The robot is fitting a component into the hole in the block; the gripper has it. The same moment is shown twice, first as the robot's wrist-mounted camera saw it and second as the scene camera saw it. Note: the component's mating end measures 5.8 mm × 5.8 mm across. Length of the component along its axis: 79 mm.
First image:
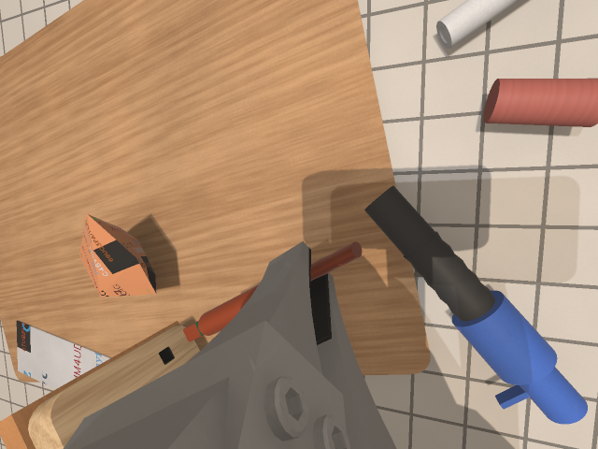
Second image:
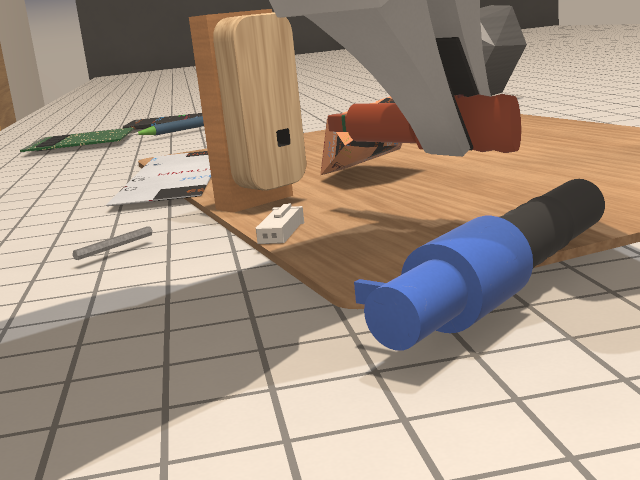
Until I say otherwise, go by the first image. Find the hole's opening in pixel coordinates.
[166, 355]

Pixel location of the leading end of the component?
[190, 333]

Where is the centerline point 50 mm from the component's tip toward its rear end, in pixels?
[284, 285]

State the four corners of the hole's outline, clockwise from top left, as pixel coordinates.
[158, 352], [168, 345], [175, 357], [164, 365]

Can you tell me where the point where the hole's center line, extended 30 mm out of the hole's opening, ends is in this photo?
[212, 330]

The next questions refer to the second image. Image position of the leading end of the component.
[334, 122]

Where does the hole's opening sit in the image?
[283, 137]

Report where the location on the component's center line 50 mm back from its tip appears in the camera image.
[438, 123]

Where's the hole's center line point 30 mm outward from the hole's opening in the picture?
[337, 141]

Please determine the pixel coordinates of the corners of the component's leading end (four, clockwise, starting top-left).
[326, 115], [339, 113], [341, 129], [328, 131]

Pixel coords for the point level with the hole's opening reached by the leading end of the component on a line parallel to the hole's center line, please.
[290, 120]

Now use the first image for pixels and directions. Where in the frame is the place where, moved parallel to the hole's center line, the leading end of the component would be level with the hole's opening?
[152, 354]

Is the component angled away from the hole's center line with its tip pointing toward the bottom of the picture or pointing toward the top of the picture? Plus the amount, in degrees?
Up, 2°

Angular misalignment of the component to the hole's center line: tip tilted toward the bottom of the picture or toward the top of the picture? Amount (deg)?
Up, 2°

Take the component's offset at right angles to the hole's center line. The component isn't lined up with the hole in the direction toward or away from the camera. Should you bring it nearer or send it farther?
Farther

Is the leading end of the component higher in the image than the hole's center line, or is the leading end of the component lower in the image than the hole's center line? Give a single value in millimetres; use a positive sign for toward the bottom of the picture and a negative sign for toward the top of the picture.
-3.6

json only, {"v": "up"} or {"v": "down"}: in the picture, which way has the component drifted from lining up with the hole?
{"v": "up"}

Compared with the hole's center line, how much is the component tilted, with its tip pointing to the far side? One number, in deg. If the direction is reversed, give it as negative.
1

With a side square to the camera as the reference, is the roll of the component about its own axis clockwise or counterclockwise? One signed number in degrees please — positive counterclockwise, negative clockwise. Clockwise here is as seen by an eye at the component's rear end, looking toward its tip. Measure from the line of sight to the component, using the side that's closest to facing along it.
5

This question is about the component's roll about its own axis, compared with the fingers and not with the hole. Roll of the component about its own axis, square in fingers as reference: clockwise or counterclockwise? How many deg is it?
Clockwise, 27°

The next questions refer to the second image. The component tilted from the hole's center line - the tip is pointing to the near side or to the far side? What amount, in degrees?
Far side, 2°
